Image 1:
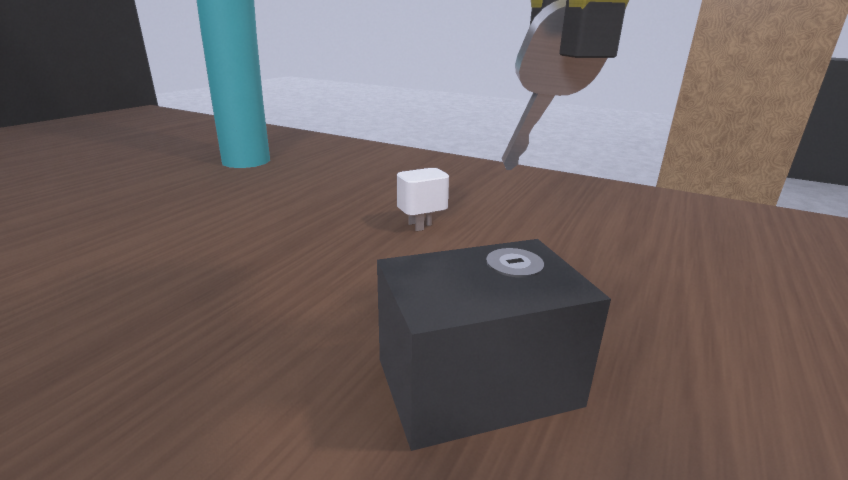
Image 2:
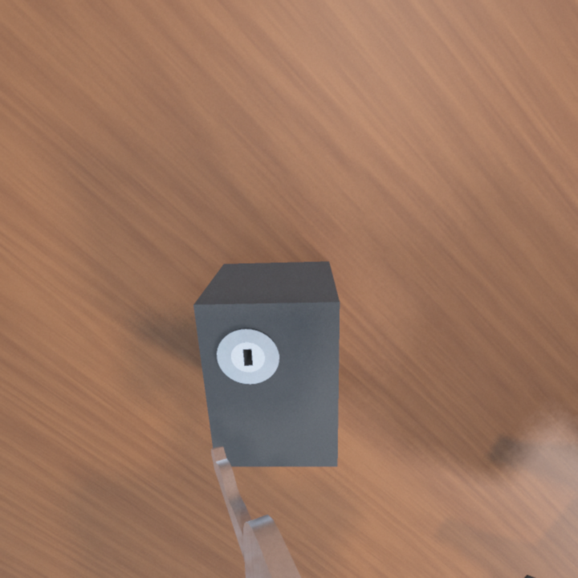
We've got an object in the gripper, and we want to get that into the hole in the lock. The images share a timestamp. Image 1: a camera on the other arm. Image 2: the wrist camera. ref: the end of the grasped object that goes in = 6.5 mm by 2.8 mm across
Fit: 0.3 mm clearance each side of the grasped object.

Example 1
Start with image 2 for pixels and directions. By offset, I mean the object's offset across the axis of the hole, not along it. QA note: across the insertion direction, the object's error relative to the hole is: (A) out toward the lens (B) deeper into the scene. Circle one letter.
B
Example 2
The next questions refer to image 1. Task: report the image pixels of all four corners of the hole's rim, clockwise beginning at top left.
(505, 260), (520, 257), (524, 261), (509, 263)
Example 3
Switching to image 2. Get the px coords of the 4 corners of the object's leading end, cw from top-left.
(211, 448), (221, 445), (221, 452), (211, 454)
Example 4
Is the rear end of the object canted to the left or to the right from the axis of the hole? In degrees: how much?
right, 22°
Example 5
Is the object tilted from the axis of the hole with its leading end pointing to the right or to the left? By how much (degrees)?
left, 22°
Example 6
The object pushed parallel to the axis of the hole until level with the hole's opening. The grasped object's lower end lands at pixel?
(239, 371)
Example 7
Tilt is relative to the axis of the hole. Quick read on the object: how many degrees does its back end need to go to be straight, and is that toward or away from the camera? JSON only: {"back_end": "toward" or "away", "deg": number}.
{"back_end": "away", "deg": 15}
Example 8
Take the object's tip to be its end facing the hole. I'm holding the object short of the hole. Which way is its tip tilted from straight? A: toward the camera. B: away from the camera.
B
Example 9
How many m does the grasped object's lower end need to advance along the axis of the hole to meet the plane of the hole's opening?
0.0387 m
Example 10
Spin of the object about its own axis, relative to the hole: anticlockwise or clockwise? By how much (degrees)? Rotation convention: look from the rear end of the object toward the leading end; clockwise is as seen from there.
clockwise, 2°
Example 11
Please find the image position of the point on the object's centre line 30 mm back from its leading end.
(249, 542)
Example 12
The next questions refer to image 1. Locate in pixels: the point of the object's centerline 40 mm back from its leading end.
(555, 71)
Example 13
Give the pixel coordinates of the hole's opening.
(515, 260)
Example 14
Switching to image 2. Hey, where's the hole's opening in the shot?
(247, 357)
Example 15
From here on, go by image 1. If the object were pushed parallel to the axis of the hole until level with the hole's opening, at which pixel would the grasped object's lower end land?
(498, 258)
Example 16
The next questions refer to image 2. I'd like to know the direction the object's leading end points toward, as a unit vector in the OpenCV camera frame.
[-0.40, -0.20, 0.89]
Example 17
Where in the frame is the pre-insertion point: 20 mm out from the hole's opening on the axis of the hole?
(238, 390)
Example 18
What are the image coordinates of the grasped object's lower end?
(216, 450)
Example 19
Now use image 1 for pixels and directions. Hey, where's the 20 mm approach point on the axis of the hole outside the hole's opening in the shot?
(520, 215)
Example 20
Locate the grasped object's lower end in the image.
(507, 167)
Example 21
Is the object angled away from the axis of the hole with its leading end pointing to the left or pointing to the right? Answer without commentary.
left
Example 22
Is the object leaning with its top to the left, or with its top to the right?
Top to the right
